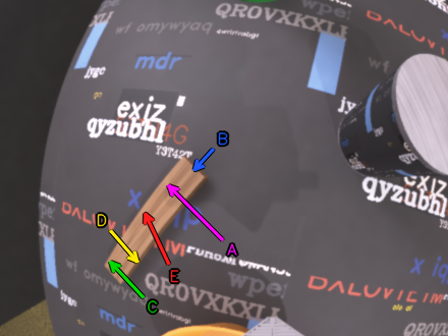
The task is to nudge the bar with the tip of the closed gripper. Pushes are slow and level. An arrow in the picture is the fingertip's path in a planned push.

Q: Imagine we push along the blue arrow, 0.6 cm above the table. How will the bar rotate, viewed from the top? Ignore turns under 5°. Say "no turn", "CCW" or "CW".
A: no turn
